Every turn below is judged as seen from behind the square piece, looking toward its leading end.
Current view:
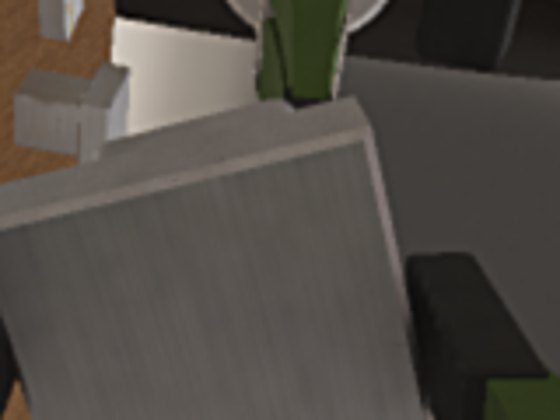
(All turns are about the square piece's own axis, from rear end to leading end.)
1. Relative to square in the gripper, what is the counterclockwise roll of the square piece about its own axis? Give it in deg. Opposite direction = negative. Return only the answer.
14
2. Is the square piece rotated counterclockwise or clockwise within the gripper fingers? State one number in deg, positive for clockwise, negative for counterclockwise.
-14
